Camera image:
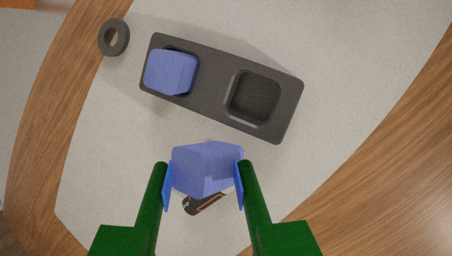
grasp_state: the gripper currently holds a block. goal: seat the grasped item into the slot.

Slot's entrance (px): [251, 99]
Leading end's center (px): [226, 162]
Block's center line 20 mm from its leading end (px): [206, 167]
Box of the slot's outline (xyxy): [222, 69, 281, 129]
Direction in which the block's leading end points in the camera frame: [0.59, -0.05, 0.81]
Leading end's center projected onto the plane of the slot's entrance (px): [229, 157]
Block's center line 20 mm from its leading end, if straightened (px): [216, 174]
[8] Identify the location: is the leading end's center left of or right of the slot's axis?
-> Left
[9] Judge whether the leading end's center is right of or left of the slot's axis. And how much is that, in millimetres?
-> Left, 14.4 mm
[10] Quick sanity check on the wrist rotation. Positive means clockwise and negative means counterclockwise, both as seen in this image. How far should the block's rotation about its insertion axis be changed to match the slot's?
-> 18°
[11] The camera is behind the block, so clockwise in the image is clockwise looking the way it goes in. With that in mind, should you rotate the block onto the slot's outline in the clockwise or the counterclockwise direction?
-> Rotate it in the clockwise direction.
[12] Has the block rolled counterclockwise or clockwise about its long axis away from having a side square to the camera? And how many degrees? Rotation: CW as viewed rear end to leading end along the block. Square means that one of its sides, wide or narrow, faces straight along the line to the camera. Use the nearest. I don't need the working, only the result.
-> Clockwise, 25°
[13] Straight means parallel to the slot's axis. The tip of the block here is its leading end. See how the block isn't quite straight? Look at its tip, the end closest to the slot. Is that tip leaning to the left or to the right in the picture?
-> Right
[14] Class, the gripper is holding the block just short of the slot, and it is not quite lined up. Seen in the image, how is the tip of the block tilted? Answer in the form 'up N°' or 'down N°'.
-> down 8°
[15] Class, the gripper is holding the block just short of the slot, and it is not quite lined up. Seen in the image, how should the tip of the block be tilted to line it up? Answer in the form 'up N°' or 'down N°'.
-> up 8°
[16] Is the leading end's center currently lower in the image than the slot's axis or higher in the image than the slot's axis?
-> Lower
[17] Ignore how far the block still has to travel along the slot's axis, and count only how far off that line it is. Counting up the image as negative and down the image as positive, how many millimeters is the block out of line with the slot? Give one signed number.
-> +41.1 mm
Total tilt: 22°
